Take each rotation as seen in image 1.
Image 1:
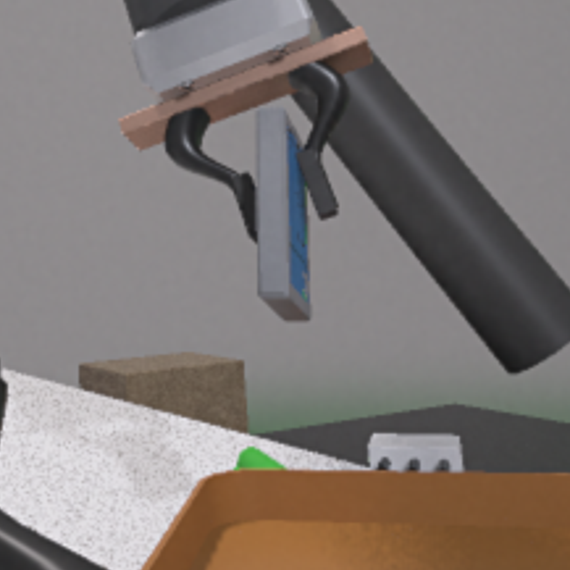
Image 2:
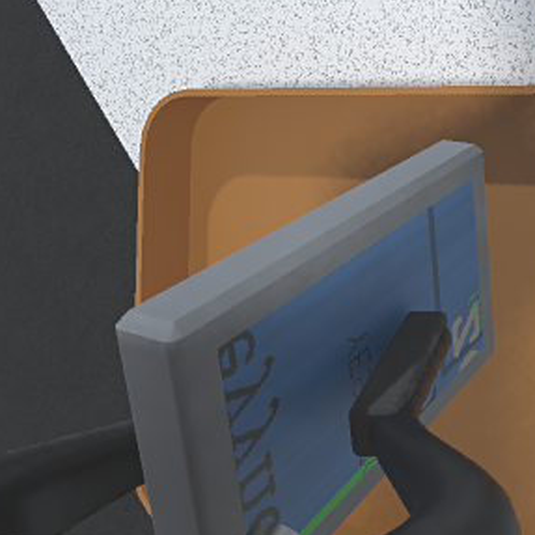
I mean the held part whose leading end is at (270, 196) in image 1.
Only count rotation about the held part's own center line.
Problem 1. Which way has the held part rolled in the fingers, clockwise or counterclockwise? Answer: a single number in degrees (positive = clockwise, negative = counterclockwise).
18

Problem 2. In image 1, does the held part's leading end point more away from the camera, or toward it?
Toward
